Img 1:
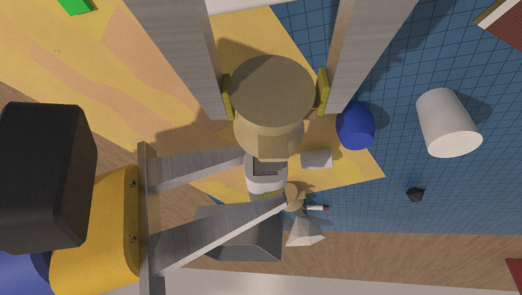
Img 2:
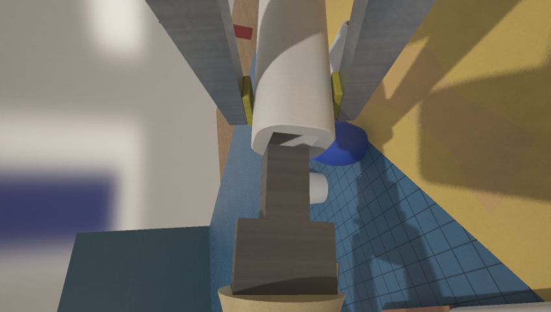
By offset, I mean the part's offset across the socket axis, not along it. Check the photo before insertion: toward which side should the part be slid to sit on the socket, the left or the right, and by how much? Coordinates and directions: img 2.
The right, 2.1 mm
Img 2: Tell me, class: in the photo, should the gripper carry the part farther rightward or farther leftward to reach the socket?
It should carry it farther rightward.
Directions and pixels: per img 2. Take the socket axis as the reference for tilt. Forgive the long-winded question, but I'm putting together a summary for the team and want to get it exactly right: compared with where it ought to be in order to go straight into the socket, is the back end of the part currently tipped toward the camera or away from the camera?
Away
